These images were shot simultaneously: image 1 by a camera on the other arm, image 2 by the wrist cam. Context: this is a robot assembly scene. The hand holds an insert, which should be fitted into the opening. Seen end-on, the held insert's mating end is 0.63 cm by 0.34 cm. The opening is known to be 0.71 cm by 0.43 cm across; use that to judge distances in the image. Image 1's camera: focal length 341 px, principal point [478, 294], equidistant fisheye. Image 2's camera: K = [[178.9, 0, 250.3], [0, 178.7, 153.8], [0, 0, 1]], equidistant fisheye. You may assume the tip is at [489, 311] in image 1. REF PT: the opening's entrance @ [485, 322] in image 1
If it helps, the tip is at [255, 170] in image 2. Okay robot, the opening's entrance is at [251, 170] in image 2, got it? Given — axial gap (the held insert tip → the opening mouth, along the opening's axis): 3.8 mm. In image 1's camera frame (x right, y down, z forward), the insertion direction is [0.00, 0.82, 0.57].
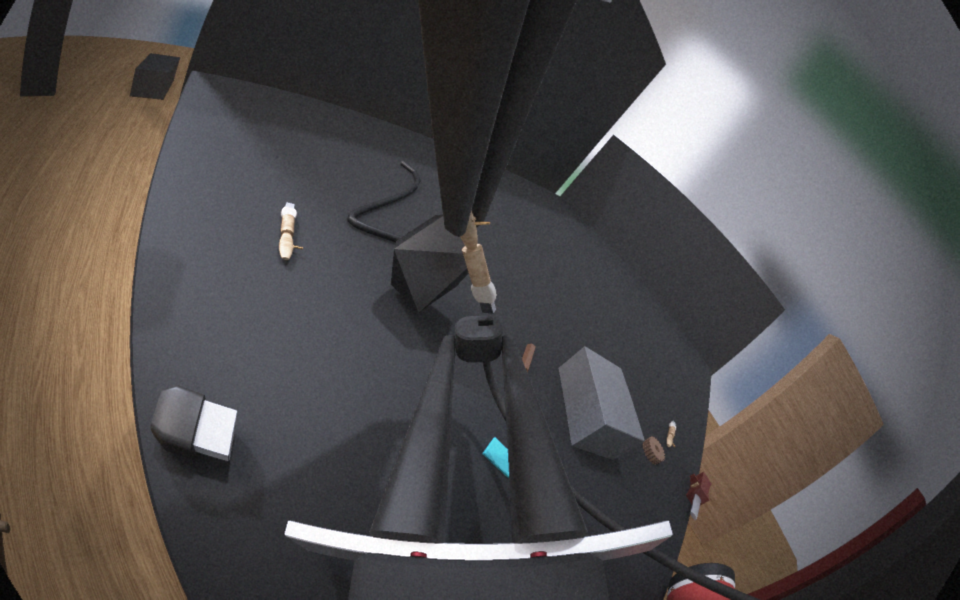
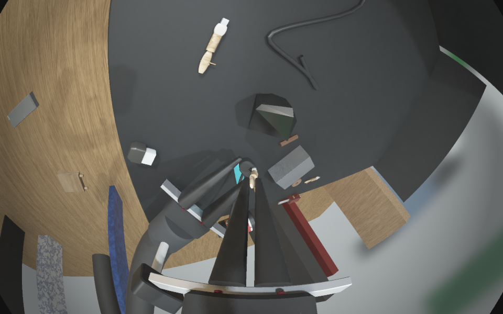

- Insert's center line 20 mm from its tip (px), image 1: [480, 277]
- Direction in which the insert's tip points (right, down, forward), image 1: [0.23, 0.80, 0.55]
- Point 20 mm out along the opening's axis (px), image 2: [252, 177]
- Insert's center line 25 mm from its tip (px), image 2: [254, 175]
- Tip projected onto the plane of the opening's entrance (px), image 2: [255, 169]
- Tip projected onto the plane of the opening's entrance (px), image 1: [489, 317]
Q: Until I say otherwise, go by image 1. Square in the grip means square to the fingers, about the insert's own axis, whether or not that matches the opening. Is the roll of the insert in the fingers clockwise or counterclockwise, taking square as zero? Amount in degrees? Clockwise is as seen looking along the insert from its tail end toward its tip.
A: Unclear from this view: somewhere between 1° counterclockwise and 30° counterclockwise. I'd look again from closer, or from another side.
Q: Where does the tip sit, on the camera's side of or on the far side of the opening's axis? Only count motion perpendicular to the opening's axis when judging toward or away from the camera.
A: Far side
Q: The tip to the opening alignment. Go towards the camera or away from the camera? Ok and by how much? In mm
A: 4.4 mm towards
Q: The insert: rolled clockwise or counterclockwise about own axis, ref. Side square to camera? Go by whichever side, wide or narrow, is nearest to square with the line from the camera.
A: Clockwise
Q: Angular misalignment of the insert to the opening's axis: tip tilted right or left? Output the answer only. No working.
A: Right
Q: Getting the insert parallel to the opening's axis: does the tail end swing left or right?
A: Right
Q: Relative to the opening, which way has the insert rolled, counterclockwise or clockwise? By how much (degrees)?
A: Unclear from this view: somewhere between 52° clockwise and 22° clockwise. I'd look again from closer, or from another side.
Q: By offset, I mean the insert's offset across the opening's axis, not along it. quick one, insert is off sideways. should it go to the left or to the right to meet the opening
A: to the left
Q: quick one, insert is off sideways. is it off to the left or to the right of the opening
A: to the right
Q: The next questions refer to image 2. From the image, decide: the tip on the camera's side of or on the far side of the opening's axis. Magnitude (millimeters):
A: 0.7 mm to the camera's side
